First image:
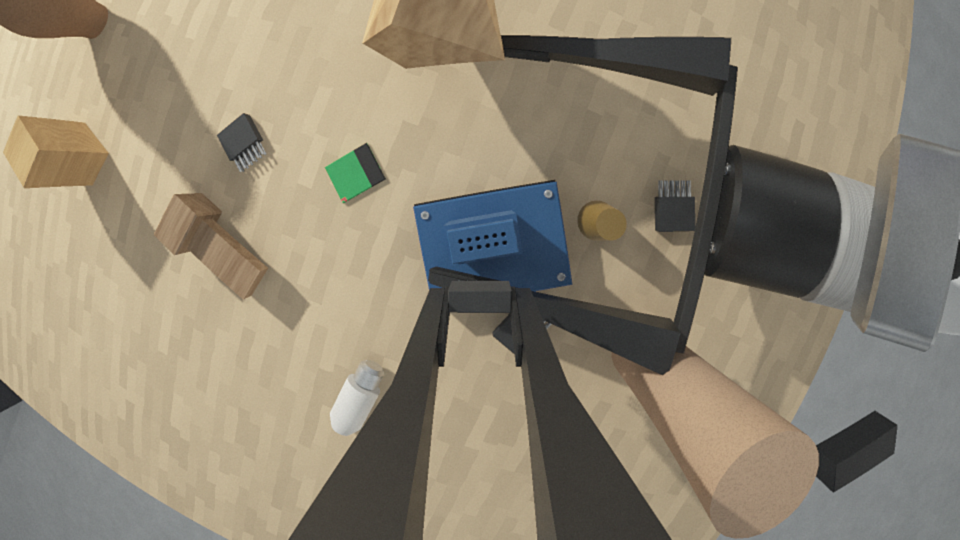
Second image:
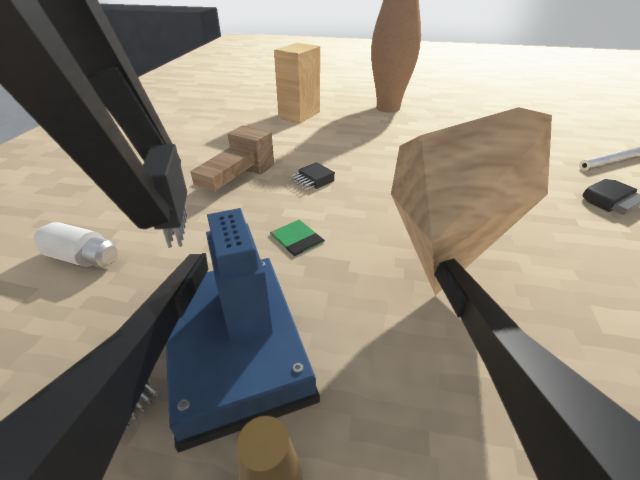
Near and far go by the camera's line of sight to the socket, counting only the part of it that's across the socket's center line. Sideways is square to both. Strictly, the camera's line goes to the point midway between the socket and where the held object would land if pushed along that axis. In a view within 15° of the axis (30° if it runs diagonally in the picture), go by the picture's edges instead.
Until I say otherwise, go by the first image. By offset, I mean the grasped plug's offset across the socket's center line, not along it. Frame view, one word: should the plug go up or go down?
up
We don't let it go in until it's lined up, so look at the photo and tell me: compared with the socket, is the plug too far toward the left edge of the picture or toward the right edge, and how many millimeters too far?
Toward the left edge, 0.8 mm
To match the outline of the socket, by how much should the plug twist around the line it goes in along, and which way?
Anticlockwise, 10°.
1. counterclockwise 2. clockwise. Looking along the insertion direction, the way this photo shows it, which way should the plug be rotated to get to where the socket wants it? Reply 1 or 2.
1
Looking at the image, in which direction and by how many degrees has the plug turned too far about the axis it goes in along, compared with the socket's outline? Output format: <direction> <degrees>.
clockwise 10
